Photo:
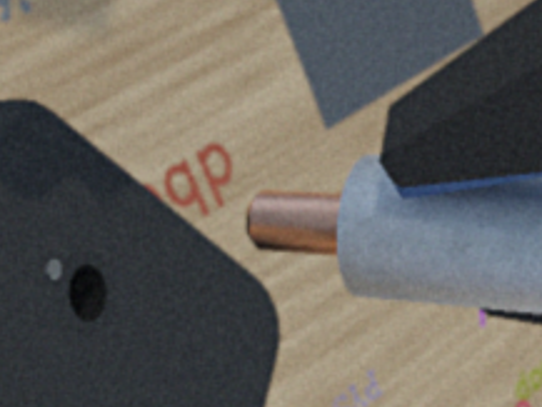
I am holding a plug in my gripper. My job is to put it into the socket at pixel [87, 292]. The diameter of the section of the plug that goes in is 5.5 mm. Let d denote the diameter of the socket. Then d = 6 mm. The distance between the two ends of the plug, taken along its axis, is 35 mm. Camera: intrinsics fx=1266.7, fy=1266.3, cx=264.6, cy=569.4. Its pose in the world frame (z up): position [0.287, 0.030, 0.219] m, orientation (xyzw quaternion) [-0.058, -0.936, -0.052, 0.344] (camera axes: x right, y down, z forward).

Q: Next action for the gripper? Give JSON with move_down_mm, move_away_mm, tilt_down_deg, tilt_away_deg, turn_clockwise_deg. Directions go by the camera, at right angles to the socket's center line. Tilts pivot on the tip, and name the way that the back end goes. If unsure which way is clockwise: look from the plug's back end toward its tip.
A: {"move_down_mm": 6.9, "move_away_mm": 1.9, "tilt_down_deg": -4, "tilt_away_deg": -8, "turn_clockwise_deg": 0}

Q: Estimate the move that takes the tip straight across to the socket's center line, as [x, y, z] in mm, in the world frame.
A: [-1.9, 6.8, -1.3]

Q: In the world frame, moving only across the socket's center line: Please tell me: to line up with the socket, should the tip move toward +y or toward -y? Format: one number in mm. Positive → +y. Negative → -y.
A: +7

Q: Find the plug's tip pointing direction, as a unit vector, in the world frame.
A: [0.38, -0.18, -0.91]

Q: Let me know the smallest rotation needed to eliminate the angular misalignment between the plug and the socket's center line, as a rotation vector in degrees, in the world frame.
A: [4, 8, 0]
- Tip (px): (255, 219)
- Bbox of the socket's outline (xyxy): [68, 263, 106, 321]
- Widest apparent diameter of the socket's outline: 58 px
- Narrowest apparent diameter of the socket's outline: 38 px
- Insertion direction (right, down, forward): [-0.83, -0.13, 0.55]
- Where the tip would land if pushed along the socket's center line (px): (72, 224)
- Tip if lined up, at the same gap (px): (266, 294)
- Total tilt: 8.8°
